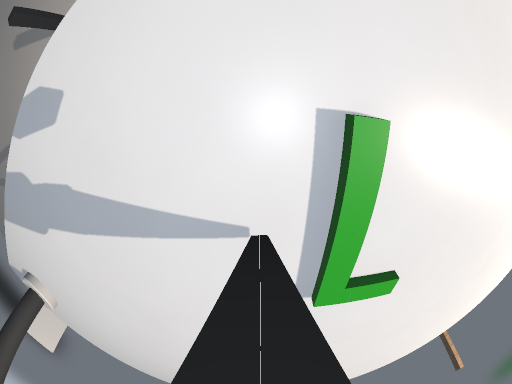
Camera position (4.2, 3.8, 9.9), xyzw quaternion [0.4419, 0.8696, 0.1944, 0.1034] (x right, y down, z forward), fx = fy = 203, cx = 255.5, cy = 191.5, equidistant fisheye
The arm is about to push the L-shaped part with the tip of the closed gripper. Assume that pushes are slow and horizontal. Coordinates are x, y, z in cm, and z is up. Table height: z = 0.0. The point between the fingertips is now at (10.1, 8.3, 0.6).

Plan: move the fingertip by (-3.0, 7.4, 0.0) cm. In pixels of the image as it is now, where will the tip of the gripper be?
(368, 256)

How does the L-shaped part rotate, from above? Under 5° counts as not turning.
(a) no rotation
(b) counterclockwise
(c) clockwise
a
